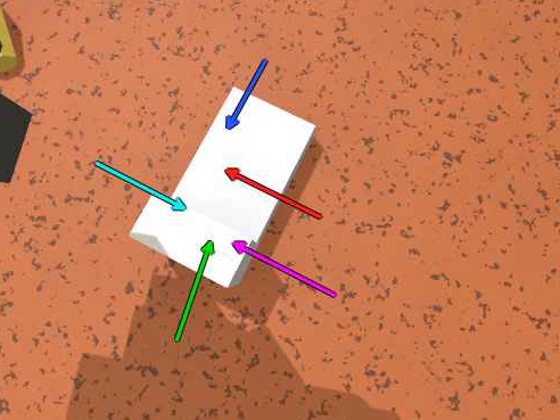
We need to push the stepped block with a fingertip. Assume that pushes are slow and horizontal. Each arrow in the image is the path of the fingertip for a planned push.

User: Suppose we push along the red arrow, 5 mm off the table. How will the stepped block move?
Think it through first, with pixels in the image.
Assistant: The push goes from [320, 217] to [227, 170].
In the image, it goes mostly left.
The center of mass is at [226, 197].
The push's line passes above the center of mass.
Pushing left, above the center of mass, turns it counterclockwise.
Answer: It slides, and turns counterclockwise by about 35° (seen from above).
